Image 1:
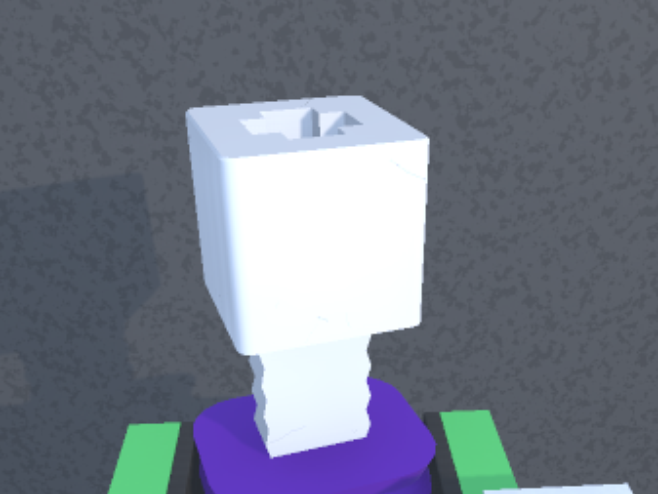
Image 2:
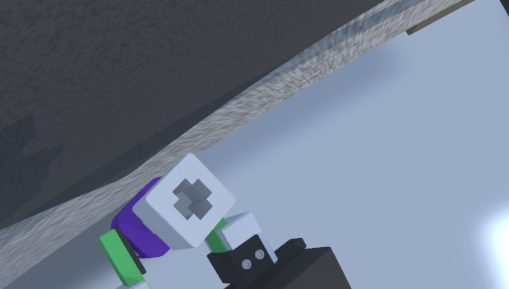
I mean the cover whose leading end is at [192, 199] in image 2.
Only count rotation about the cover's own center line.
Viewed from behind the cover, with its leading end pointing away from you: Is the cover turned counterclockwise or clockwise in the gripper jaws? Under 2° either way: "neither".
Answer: clockwise
